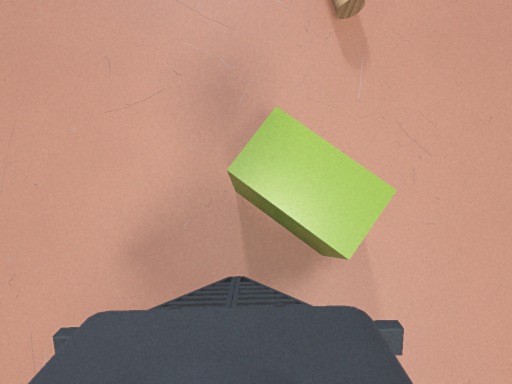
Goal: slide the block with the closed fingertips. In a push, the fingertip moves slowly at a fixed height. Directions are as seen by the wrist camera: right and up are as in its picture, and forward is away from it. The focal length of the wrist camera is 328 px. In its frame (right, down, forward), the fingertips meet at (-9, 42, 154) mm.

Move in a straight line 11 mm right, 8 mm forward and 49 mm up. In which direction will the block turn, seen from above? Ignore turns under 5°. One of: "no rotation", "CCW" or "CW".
CW

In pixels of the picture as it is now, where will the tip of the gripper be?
(260, 176)

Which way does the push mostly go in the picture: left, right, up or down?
up
